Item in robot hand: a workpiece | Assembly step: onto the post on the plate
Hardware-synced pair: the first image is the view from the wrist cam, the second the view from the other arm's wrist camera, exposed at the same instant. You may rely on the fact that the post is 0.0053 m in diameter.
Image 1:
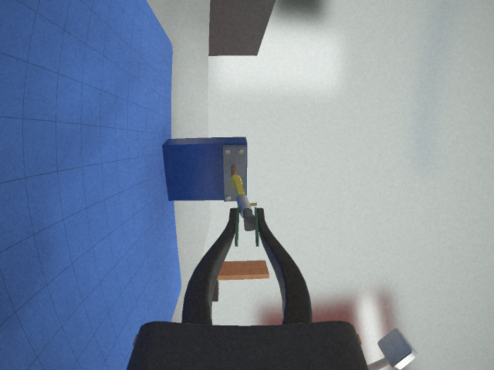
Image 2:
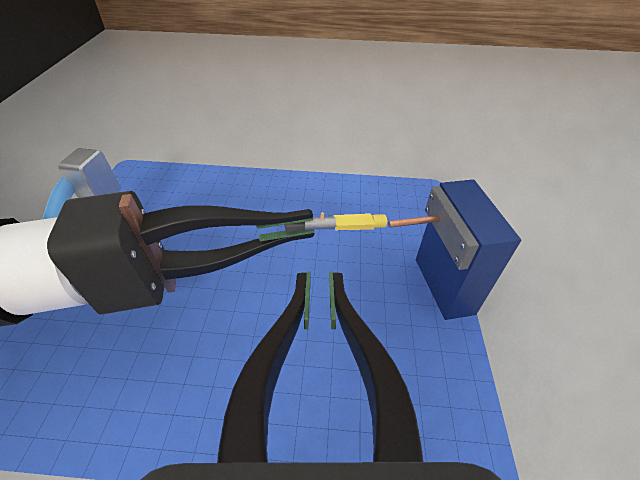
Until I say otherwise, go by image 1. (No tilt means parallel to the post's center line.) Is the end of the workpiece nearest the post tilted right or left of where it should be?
left

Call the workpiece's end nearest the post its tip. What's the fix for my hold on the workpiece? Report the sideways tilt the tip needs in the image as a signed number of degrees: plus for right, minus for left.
6°

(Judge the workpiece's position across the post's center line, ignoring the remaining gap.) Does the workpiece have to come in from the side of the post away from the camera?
No

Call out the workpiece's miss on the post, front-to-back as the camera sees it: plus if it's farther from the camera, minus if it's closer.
-2.8 mm

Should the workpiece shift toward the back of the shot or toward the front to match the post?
Toward the back
